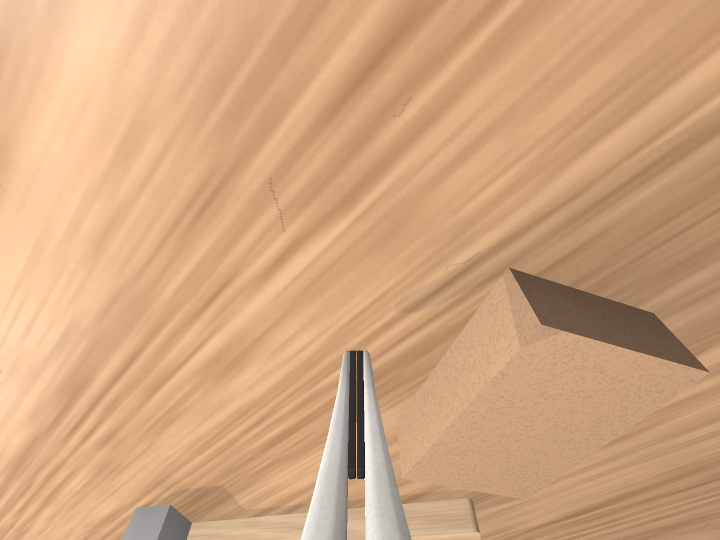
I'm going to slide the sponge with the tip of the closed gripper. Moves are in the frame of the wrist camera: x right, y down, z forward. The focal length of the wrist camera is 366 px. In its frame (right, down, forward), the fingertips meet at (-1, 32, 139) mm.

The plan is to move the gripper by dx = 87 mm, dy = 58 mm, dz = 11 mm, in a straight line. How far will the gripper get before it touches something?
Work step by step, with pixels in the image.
Path of the gripper's tip: (356, 354) to (570, 492)
Height above the table: 11 mm to 38 mm
After 36 mm, a finger hits the sponge at (449, 427).
Answer: About 36 mm
